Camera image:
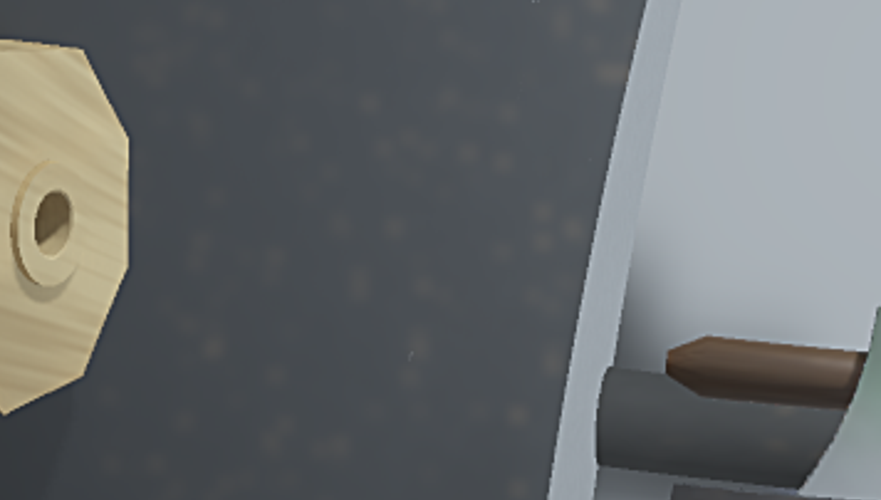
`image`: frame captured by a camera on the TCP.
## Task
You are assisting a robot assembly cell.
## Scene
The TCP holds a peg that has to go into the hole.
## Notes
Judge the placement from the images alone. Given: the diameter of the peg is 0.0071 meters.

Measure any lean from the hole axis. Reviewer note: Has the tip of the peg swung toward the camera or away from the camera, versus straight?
The tip has swung 7° toward the camera.

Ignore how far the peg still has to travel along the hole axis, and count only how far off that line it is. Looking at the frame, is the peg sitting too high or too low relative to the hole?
Too low

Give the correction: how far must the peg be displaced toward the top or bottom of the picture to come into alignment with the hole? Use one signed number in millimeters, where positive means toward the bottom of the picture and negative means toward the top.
-4.2 mm

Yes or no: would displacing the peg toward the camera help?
Yes

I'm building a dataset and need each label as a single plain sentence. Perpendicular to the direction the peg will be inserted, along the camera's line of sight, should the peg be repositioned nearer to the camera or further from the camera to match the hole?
It should be repositioned nearer to the camera.
